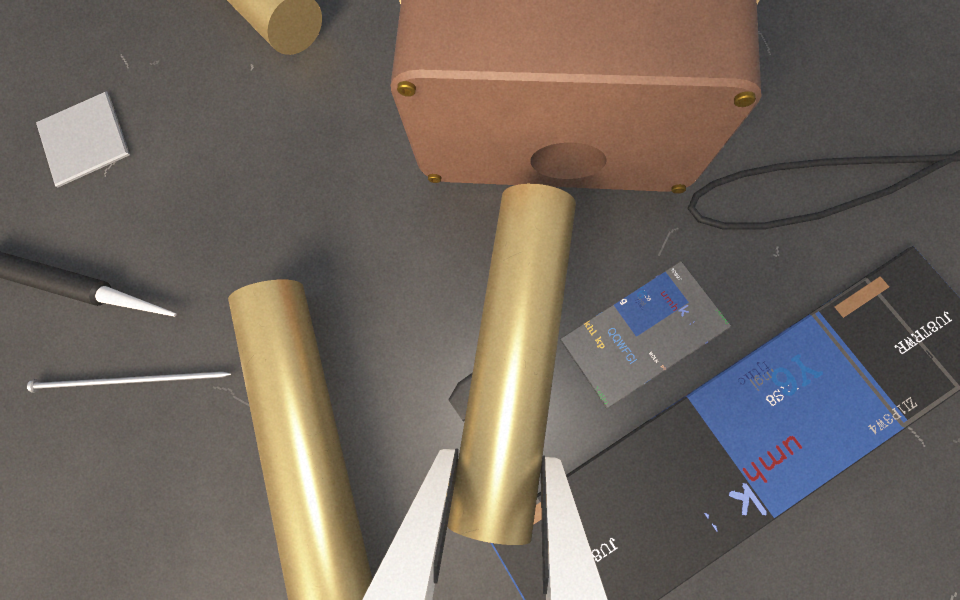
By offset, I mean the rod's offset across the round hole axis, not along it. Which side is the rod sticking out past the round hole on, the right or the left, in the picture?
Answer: left

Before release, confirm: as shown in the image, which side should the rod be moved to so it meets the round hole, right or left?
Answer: Right

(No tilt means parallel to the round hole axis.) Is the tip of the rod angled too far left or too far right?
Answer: Too far right
